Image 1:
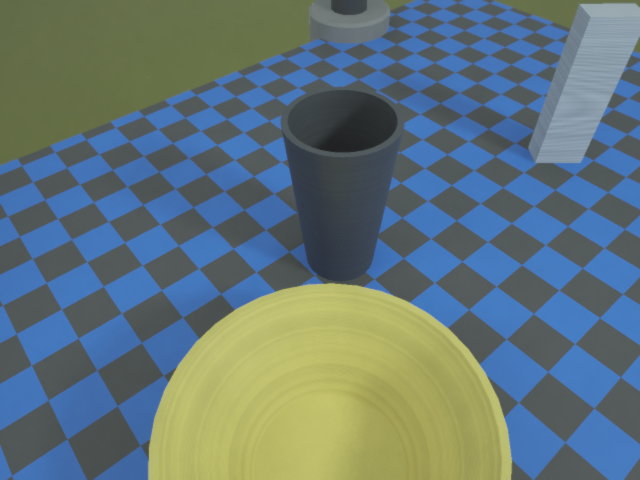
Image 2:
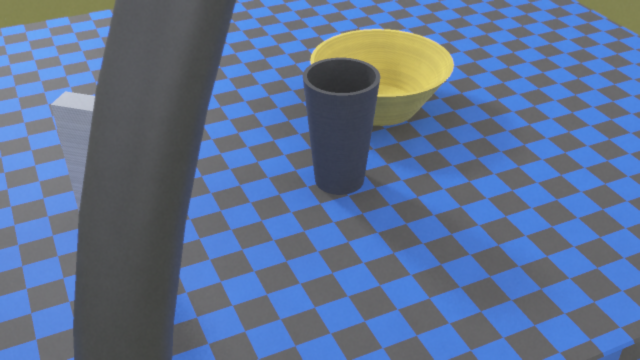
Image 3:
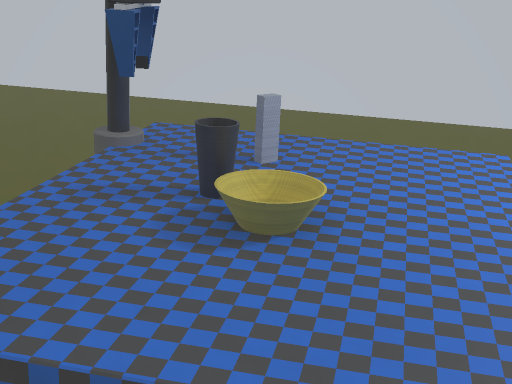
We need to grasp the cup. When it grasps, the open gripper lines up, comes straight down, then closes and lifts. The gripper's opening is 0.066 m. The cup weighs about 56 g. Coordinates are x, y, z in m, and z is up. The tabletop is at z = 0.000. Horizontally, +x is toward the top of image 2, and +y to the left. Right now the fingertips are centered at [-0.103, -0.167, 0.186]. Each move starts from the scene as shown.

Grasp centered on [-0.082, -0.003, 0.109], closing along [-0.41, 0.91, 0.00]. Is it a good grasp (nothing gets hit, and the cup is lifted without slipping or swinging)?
No.

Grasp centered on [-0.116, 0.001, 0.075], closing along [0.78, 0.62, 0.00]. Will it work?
Yes

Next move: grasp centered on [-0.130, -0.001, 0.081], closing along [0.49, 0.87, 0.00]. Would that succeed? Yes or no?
No

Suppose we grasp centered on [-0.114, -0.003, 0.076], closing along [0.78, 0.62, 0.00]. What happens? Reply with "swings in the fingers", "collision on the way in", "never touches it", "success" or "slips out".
success

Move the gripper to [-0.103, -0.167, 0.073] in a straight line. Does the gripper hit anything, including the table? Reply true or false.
false

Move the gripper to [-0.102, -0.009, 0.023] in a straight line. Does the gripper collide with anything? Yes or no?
Yes

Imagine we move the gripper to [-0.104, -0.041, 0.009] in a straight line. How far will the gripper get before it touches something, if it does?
About 0.139 m
